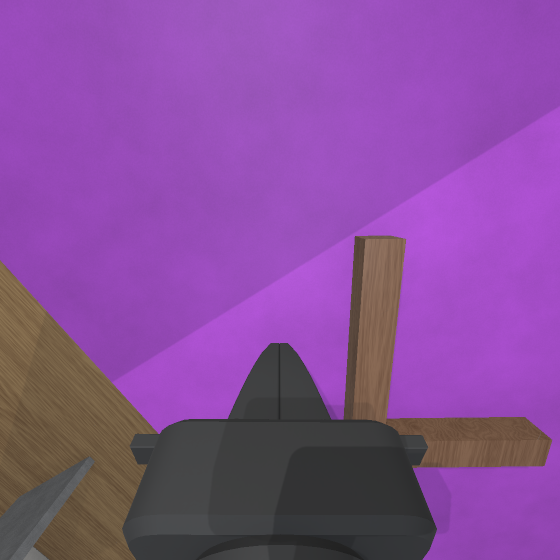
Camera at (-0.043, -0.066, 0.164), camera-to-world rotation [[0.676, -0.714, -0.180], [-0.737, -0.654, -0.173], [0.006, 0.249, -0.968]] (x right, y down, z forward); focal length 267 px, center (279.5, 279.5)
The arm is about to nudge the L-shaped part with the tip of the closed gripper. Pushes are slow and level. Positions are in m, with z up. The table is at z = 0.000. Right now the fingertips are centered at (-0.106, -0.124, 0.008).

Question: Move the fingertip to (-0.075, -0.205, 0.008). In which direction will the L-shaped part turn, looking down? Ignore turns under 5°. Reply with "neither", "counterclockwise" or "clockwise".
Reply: neither
